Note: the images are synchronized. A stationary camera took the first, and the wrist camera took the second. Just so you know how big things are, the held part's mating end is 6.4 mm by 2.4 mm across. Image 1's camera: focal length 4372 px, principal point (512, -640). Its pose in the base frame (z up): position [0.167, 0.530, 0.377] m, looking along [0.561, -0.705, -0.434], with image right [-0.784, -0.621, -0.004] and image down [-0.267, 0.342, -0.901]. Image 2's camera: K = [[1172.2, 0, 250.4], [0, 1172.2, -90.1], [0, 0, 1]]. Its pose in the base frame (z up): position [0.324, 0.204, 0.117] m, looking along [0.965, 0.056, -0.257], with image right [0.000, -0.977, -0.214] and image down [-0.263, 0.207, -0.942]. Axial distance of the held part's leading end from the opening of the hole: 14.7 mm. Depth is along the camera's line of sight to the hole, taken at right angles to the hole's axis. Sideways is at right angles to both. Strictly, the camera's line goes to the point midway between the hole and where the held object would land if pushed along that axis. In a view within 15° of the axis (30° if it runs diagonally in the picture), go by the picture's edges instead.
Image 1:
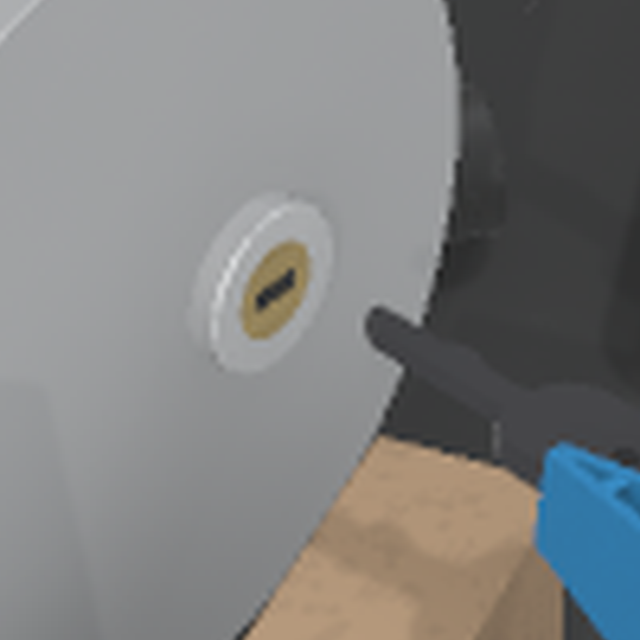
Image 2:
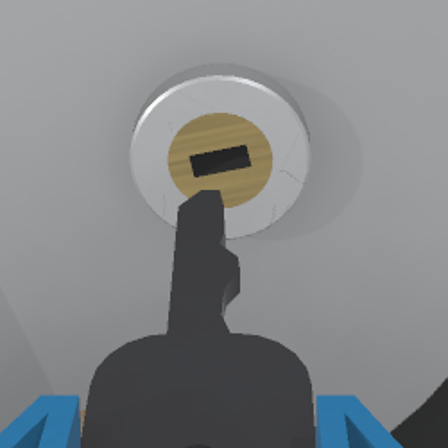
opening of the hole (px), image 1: (275, 290)
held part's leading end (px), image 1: (371, 316)
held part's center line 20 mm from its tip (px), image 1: (504, 398)
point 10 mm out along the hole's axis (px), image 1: (340, 323)
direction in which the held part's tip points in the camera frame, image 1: [-0.77, -0.35, 0.53]
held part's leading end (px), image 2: (210, 199)
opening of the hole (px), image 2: (220, 161)
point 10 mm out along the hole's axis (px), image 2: (217, 203)
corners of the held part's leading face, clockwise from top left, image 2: (201, 189), (219, 189), (219, 209), (201, 209)
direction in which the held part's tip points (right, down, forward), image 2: [-0.01, -0.34, 0.94]
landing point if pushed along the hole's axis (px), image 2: (214, 136)
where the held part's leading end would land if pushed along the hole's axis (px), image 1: (275, 267)
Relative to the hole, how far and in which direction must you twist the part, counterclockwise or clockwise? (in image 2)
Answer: Twist it 12.4° counterclockwise.
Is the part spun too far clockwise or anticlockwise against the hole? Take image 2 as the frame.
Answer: clockwise
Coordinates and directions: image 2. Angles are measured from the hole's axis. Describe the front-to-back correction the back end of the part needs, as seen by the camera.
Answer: Leaning toward the camera
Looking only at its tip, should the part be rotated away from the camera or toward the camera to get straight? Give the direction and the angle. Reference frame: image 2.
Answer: Away from the camera, 4.9°
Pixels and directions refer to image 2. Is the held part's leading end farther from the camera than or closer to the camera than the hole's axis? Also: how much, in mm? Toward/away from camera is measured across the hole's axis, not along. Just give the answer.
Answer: 3.1 mm closer
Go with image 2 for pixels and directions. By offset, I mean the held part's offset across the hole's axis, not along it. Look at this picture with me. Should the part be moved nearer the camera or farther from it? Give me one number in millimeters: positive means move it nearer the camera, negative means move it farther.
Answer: -3.1 mm
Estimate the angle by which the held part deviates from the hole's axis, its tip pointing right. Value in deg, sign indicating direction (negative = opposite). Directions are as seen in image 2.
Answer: -0.6
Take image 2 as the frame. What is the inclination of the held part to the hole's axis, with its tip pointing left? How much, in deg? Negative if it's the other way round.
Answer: 0.6
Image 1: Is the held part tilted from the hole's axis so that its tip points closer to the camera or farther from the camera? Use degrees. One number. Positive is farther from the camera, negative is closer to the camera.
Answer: -3.0
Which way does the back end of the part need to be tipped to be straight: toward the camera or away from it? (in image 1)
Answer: The back end needs to be tipped toward the camera.
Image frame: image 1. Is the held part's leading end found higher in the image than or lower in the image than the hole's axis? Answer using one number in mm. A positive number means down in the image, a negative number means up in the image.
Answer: -2.3
